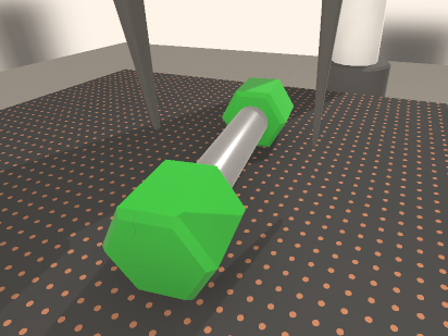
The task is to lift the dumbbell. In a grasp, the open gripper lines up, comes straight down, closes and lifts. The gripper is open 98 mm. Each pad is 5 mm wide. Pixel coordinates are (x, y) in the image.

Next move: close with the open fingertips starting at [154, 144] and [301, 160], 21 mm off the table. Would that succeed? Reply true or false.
true
